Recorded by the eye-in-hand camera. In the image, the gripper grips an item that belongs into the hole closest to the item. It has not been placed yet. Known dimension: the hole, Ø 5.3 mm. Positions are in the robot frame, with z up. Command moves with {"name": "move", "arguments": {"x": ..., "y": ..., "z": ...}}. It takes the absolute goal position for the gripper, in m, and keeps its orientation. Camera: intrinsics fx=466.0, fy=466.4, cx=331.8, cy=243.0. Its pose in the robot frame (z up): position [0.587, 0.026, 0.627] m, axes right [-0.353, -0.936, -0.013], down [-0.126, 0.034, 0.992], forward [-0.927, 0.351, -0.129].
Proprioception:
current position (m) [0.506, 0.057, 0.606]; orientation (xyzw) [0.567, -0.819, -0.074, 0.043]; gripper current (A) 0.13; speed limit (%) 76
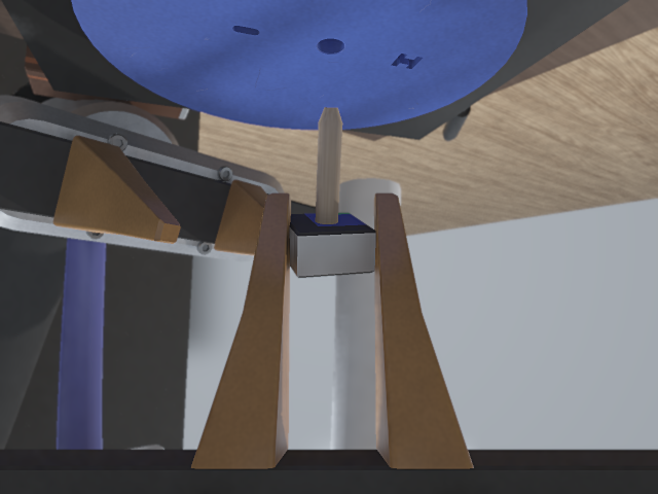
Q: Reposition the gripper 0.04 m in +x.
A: {"name": "move", "arguments": {"x": 0.546, "y": 0.057, "z": 0.606}}
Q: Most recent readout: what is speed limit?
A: 76%
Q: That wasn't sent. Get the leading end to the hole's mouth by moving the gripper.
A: {"name": "move", "arguments": {"x": 0.503, "y": 0.058, "z": 0.592}}
